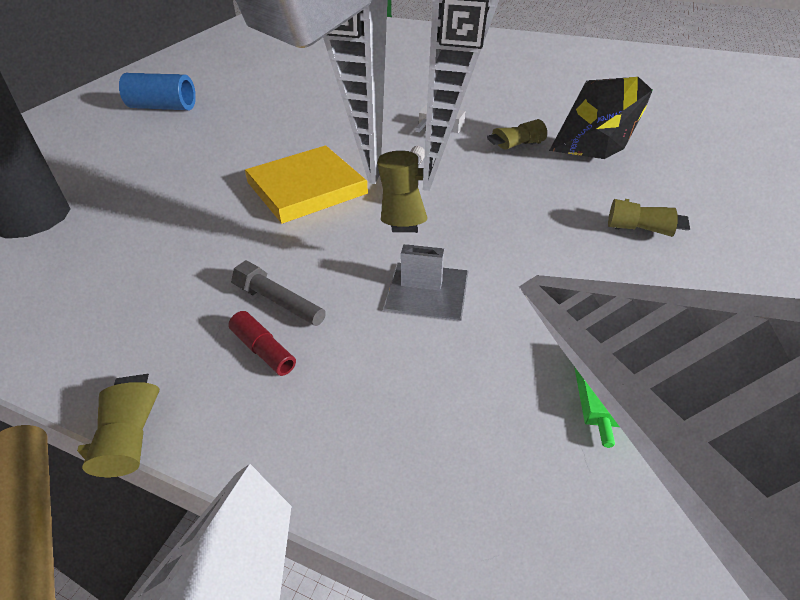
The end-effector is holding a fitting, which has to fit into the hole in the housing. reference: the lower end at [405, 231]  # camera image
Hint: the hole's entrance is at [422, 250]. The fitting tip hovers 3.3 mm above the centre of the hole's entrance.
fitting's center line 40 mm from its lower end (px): [398, 169]
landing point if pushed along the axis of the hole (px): [405, 236]
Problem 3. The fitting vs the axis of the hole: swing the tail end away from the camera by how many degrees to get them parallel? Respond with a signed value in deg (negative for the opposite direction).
2
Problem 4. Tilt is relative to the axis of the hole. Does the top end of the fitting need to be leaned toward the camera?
No
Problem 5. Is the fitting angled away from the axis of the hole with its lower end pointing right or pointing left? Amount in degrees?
right, 5°
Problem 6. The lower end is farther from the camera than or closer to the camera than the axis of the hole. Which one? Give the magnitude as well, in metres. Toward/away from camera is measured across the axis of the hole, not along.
farther, 0.0134 m
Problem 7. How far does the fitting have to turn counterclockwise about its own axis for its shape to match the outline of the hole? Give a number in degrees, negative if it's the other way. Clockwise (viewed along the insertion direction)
-3
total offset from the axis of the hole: 0.0166 m
